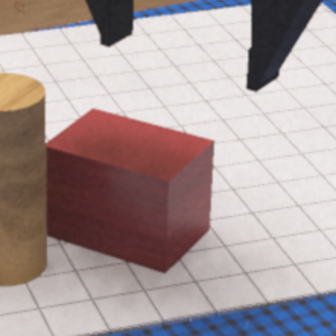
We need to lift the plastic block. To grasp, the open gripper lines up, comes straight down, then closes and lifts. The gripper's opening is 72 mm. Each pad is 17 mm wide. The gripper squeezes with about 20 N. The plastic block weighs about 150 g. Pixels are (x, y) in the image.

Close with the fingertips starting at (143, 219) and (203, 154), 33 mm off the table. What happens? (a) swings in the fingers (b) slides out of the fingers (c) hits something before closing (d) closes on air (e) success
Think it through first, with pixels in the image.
Way in: clear.
The fingers overlap it by 18 mm from their tips.
Width at the pads: 48 mm
Once gripped, the pads press on it head-on.
Weight: about 150 g
Center of mass: (127, 188), 25 mm horizontally from the middle of where it's gripped
The pads can hold that.
Answer: e
